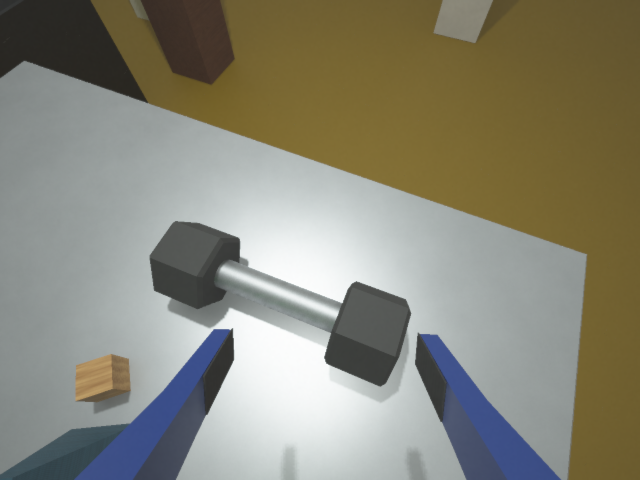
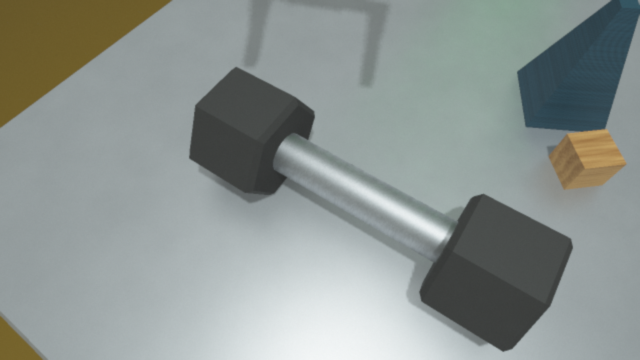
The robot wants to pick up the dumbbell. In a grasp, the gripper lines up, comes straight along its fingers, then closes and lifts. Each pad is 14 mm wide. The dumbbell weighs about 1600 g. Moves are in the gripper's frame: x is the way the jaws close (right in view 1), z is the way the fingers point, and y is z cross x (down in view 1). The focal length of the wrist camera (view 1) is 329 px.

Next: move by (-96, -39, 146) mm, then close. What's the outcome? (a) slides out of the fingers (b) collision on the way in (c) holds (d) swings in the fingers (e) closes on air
e

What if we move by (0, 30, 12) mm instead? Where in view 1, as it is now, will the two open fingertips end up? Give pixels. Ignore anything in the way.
(243, 390) and (404, 395)

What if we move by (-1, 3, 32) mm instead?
(250, 315) and (395, 318)

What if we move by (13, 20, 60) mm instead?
(285, 322) and (408, 325)

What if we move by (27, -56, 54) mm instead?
(309, 192) and (449, 195)

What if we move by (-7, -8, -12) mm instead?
(204, 340) and (406, 345)

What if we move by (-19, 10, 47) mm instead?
(225, 315) and (357, 318)

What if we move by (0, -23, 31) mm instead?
(250, 265) and (402, 268)

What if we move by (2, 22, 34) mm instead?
(257, 347) and (398, 351)
